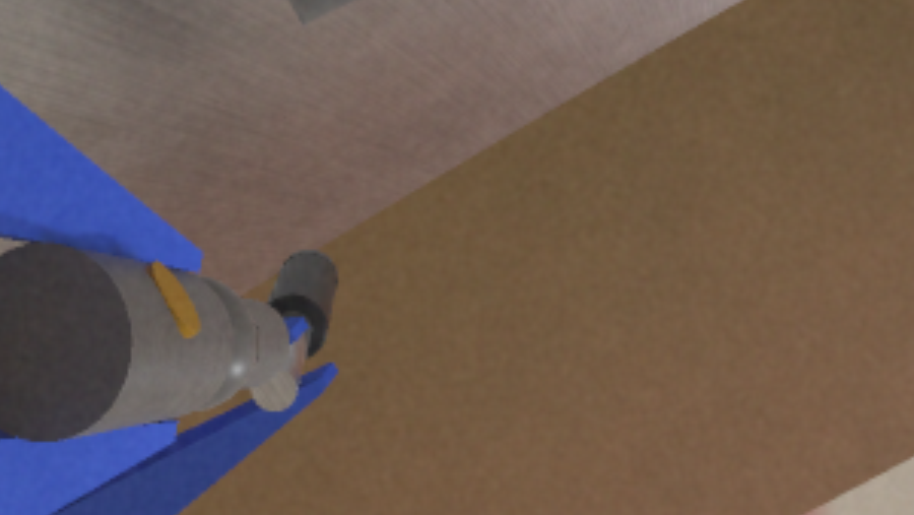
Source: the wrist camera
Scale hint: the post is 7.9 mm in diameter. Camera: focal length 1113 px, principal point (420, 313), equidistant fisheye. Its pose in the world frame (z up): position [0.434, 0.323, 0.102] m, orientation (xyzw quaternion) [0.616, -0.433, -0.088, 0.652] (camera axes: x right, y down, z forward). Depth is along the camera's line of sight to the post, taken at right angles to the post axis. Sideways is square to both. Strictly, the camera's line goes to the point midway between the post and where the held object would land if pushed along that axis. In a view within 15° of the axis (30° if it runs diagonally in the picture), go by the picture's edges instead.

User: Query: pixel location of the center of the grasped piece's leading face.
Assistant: (247, 343)
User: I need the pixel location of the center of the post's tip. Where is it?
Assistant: (274, 389)
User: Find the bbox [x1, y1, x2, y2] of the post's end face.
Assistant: [251, 367, 296, 411]
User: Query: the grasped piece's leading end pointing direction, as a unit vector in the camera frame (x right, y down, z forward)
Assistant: [0.10, 0.03, 0.99]
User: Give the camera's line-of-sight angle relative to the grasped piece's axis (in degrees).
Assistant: 15
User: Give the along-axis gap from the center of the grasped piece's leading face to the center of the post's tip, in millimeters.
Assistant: 6
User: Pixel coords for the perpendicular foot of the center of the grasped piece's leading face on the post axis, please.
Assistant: (270, 400)
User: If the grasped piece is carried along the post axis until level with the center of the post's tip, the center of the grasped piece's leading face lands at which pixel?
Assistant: (250, 334)
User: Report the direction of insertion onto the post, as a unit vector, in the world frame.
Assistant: [-0.58, -0.74, -0.35]
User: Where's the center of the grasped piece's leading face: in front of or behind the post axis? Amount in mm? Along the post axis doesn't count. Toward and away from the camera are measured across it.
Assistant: 8 mm in front
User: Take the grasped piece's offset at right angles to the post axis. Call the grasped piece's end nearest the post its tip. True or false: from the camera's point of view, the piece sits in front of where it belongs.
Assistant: True
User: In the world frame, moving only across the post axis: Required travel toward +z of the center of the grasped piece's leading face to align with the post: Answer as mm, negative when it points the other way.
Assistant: 10
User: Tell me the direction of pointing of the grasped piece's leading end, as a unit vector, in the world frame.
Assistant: [-0.62, -0.78, -0.06]
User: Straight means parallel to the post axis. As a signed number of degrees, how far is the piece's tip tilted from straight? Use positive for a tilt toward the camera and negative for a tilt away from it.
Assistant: -11°
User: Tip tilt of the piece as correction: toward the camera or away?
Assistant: As correction, the tip should be tilted 11° toward the camera.
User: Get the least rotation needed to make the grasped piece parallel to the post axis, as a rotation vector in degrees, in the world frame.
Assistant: [13, -11, 0]
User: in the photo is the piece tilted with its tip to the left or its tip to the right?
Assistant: right
